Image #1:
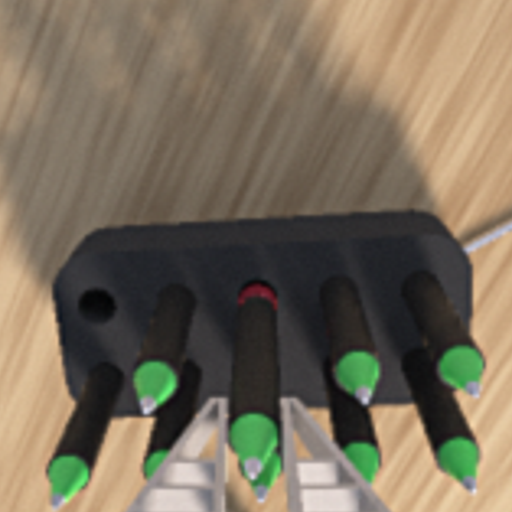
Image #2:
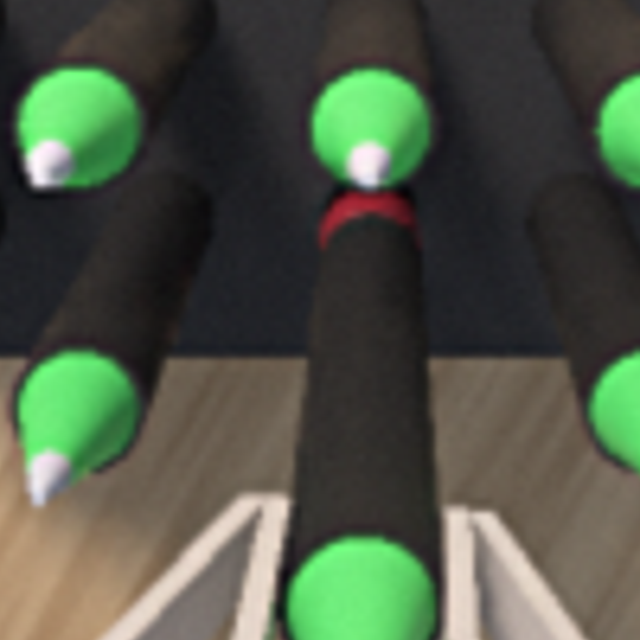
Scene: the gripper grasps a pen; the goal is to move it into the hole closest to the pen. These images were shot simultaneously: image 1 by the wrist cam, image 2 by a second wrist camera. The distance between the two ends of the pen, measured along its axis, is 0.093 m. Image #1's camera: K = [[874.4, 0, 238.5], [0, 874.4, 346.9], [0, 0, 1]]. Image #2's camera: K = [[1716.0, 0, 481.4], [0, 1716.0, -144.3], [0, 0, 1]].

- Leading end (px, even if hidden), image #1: (257, 303)
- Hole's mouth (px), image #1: (257, 297)
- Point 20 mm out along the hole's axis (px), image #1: (256, 323)
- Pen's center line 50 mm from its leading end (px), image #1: (255, 376)
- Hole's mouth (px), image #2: (371, 220)
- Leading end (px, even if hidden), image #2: (371, 235)
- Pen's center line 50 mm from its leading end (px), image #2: (366, 425)
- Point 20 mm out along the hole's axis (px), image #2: (370, 277)
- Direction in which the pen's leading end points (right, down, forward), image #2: [-0.06, -0.08, 1.00]
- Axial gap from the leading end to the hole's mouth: 4.9 mm
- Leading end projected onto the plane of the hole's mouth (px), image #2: (371, 222)
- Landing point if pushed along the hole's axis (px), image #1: (257, 297)

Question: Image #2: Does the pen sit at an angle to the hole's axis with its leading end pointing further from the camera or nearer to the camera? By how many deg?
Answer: 0°

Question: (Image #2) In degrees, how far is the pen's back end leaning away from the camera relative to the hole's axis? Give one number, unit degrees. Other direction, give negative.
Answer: 0
